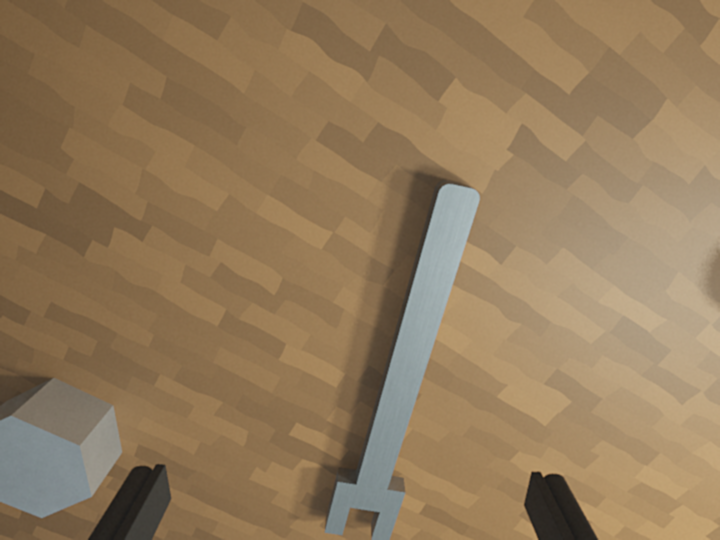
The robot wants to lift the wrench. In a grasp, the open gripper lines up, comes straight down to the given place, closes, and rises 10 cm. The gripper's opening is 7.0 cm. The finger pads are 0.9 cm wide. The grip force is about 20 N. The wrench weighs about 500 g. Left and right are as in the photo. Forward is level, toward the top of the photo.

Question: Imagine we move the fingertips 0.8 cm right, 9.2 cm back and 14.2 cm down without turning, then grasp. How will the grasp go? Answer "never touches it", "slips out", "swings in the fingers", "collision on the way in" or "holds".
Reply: holds

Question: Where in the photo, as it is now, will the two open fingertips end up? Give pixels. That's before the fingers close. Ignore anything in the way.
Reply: [309, 398] and [428, 400]
